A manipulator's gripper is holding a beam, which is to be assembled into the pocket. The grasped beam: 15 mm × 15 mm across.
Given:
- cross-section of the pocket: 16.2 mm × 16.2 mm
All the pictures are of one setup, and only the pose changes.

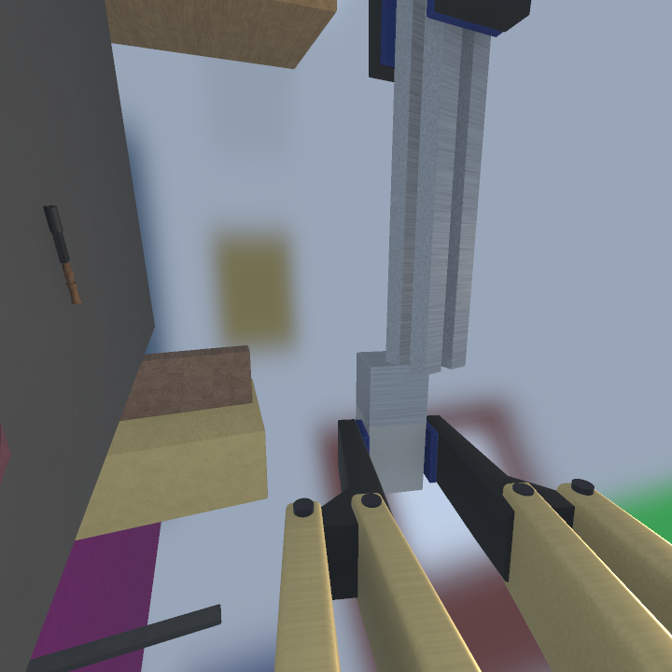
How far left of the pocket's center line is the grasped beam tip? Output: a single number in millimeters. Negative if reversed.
-10
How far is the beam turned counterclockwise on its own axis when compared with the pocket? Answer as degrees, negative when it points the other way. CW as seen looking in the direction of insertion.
+23
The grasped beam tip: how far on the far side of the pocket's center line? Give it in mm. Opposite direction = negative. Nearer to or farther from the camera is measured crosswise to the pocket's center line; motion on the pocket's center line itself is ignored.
-28
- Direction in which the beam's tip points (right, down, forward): [0.00, 0.98, 0.21]

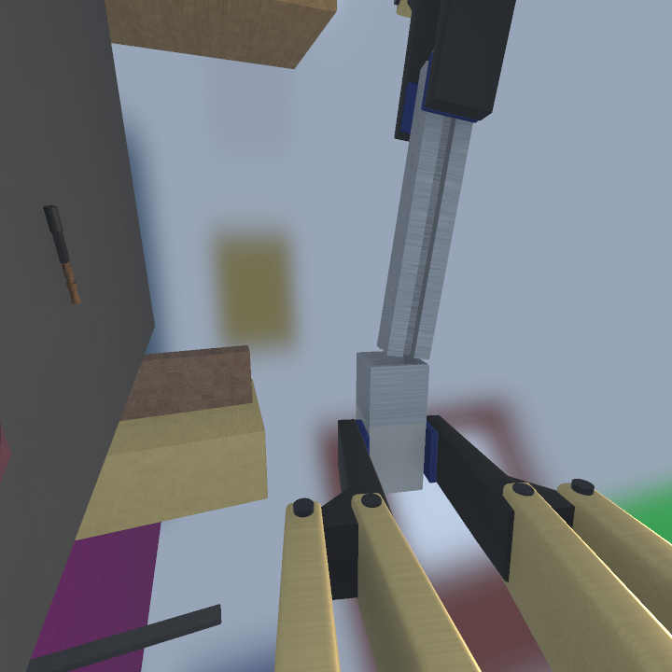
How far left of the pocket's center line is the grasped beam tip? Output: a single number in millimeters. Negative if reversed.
-4
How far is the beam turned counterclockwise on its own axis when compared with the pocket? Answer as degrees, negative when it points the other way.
-3
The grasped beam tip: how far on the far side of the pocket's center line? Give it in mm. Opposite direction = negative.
+1
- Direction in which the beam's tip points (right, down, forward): [-0.14, 0.98, 0.17]

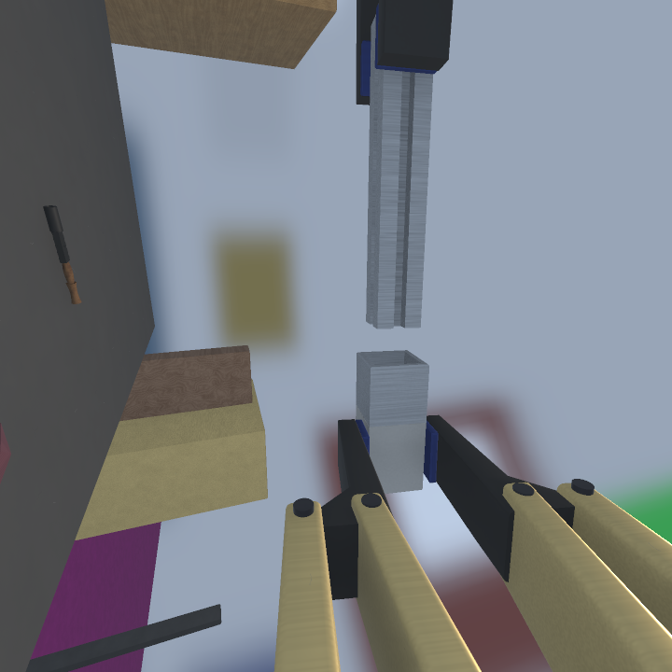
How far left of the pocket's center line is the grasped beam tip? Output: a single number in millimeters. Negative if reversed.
0
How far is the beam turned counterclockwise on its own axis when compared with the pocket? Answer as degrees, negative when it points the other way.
0
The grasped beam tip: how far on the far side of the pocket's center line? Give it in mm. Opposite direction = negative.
0
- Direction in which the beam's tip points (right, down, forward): [0.00, 0.98, 0.21]

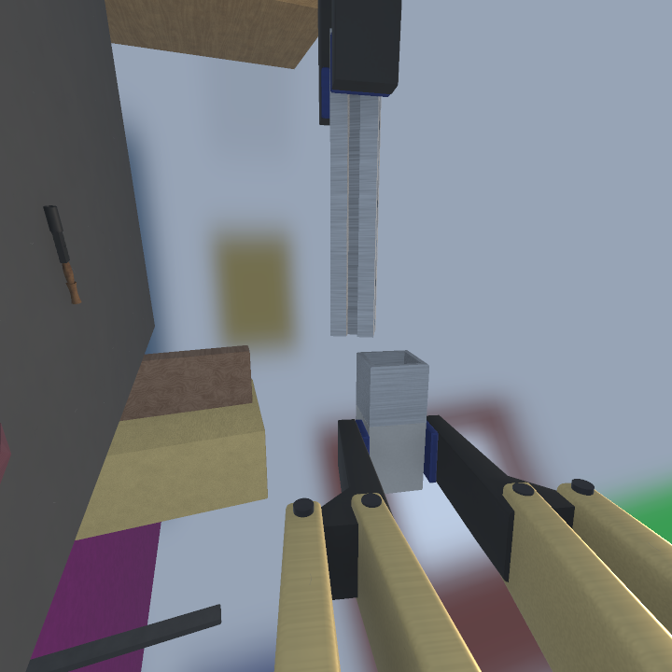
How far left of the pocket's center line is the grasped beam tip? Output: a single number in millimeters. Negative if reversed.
+14
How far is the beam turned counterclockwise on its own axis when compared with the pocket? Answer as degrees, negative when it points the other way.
-19
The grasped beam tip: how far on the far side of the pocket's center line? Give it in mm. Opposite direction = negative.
+5
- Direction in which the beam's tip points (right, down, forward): [0.00, 0.98, 0.21]

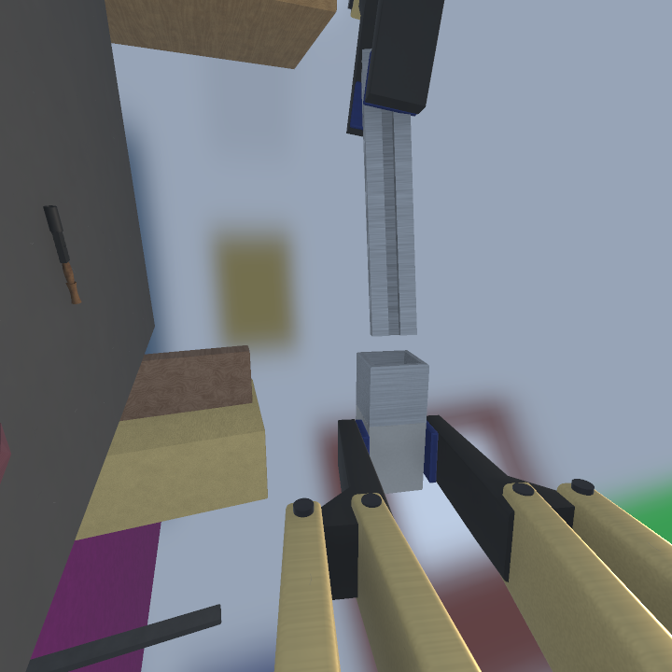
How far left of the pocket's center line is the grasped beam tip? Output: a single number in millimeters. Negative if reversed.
0
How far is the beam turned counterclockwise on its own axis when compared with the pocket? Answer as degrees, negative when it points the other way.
-12
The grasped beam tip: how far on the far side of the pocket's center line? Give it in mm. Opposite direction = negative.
+2
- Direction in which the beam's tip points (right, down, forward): [0.04, 1.00, 0.05]

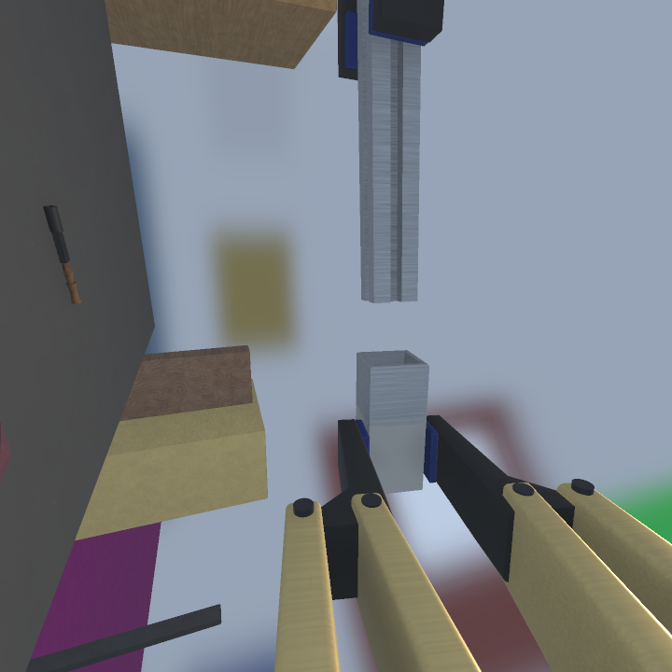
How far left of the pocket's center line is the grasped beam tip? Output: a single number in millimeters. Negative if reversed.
+2
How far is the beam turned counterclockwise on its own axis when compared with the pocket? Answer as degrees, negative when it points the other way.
+2
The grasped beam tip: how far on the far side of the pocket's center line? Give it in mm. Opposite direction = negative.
-1
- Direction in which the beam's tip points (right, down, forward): [0.03, 0.98, 0.18]

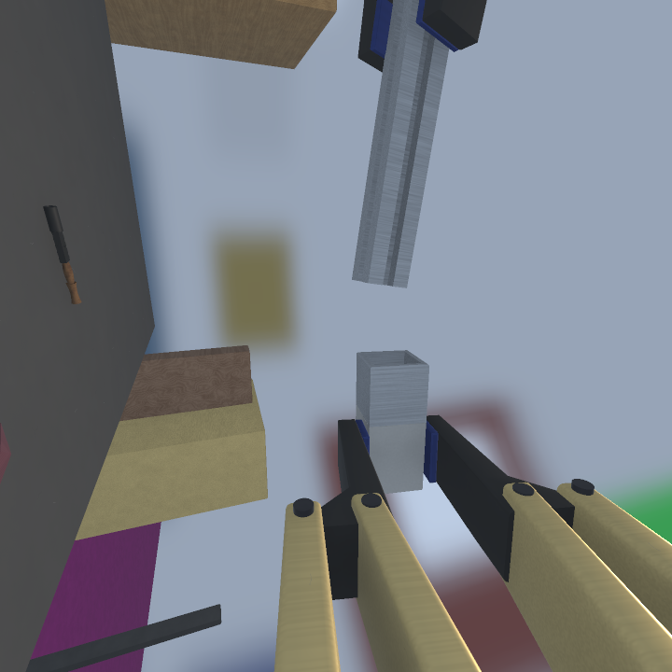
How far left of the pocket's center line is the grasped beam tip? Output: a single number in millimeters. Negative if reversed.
+5
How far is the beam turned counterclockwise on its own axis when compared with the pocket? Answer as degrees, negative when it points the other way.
+9
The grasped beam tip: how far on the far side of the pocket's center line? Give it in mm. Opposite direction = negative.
+6
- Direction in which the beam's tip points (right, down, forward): [-0.14, 0.97, 0.18]

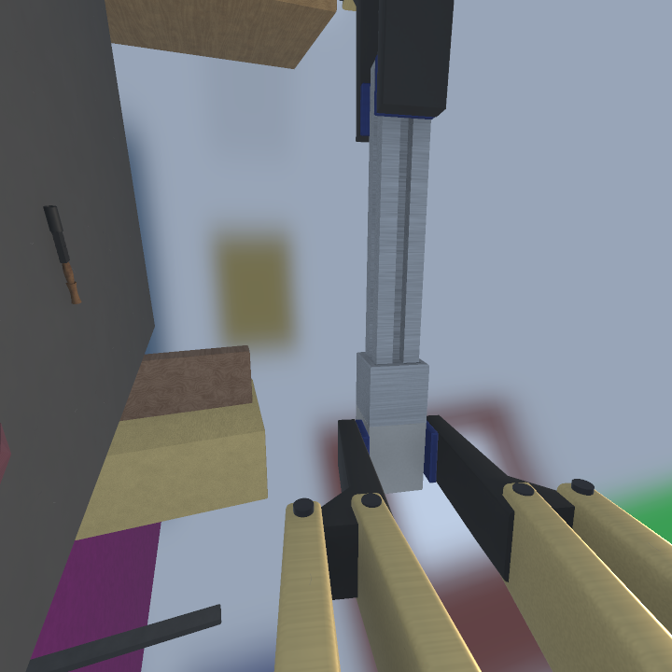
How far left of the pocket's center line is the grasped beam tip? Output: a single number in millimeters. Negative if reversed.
0
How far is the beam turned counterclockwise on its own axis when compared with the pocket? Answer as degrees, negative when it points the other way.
0
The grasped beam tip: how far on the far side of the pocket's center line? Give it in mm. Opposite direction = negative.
0
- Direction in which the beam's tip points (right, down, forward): [0.00, 0.98, 0.21]
